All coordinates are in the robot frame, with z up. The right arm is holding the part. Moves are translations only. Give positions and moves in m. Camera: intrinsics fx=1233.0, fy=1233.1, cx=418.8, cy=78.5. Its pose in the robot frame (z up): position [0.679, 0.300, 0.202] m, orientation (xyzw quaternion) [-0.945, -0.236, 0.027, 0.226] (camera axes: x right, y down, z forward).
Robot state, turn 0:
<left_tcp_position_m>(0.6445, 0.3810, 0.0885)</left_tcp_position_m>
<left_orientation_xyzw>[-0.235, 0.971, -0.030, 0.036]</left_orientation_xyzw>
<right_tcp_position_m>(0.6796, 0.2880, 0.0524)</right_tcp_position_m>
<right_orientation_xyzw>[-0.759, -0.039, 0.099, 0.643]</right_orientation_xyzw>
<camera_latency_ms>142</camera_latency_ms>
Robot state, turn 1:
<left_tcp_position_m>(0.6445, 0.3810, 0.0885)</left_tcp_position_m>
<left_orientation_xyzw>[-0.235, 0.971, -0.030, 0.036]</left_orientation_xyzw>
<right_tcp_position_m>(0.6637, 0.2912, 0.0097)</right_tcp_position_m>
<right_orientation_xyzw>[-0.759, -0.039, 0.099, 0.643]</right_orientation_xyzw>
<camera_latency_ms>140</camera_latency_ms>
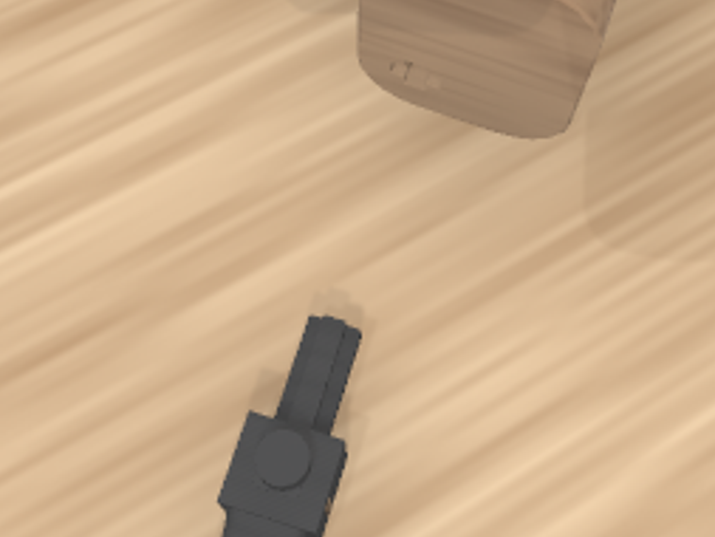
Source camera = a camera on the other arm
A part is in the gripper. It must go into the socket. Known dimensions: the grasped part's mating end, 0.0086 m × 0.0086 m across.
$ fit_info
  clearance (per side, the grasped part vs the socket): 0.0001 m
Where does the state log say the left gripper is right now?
(0.6445, 0.3810, 0.0885)
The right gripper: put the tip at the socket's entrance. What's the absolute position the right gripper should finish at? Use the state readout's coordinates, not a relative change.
(0.6552, 0.3345, 0.0137)
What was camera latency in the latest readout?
140 ms
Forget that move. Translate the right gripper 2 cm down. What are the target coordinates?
(0.6637, 0.2912, -0.0103)
